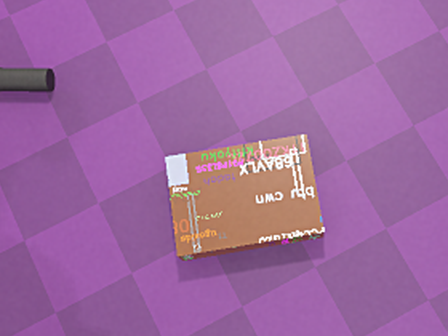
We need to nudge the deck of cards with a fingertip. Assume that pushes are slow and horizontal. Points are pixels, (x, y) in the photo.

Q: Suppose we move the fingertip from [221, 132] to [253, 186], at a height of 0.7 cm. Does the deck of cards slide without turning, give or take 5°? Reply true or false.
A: false
